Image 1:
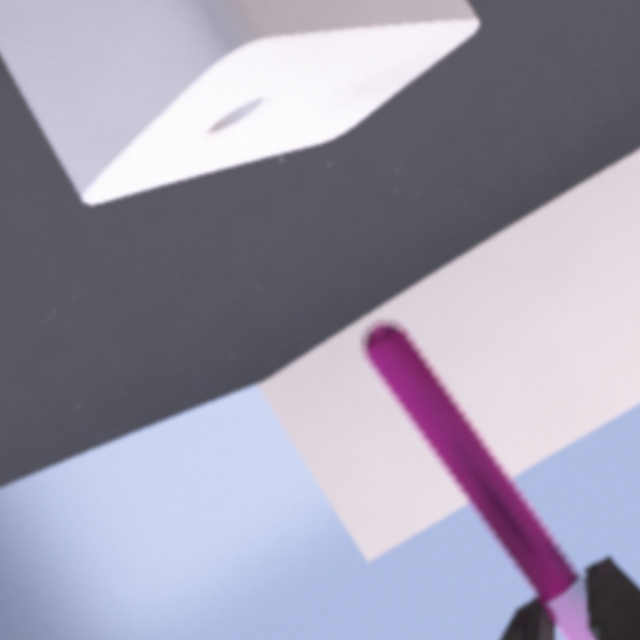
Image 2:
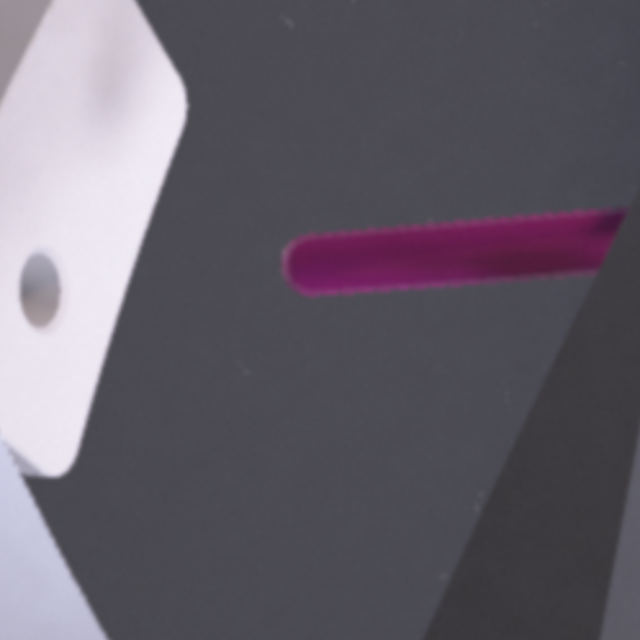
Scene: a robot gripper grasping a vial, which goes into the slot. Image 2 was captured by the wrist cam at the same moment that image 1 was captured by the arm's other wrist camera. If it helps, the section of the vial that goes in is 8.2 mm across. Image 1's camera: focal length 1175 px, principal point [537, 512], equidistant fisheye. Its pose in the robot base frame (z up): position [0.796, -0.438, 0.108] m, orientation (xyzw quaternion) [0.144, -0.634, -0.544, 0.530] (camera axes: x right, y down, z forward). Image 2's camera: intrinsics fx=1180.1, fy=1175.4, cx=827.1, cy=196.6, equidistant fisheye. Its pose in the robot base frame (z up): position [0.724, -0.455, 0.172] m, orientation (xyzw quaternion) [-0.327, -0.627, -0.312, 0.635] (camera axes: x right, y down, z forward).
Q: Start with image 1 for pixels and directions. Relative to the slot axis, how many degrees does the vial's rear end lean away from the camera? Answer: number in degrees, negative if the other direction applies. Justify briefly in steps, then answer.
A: If it were straight, the vial would be seen about 87° from end-on
It's seen about 86° from end-on
Its rear end leans 87 - 86 = 1° towards the camera, so its tip points away from the camera
So: -1
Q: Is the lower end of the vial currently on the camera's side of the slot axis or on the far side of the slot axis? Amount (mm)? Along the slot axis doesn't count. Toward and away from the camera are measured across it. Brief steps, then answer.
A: Image 1: tip at [371, 324], slot at [237, 119]
Image 2: tip at [285, 267], slot at [44, 290]
Let g be the gap along the axis, d the offset away from image 1's camera, and s the offset to the right in image 1
s ≈ 1.2 mm
In image 1 it looks 39.0 mm out along the axis: 0.97 g + 0.26 d = 39.0
In image 2 it looks -3.4 mm across the axis (down is positive): -0.39 d - 0.92 s = -3.4
Solving: g = 38.6 mm, d = 5.9 mm
So: Far side, 5.9 mm
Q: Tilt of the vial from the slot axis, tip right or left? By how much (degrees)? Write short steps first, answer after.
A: Tip at [371, 324]
50 mm back along its center line: [551, 576]
If it were straight, that would be at [533, 587]
The difference has a component of 20.9 px right
At about 6.13 px/mm, that's 20.9 / 6.13 = 3.4 mm
Its rear end leans asin(3.4 / 50) = 4° that way, so its tip points left
So: Left, 4 degrees
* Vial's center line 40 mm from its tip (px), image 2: [561, 245]
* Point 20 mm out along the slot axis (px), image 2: [153, 291]
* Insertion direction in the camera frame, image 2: [-1.00, 0.02, 0.00]
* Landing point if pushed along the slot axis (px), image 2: [64, 268]
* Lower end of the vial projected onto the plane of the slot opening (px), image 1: [248, 123]
